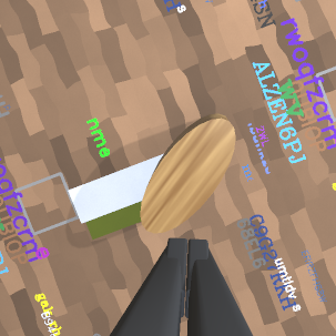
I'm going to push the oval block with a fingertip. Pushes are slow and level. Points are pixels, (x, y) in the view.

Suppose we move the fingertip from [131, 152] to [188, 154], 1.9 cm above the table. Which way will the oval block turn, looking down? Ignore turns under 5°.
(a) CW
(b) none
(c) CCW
a
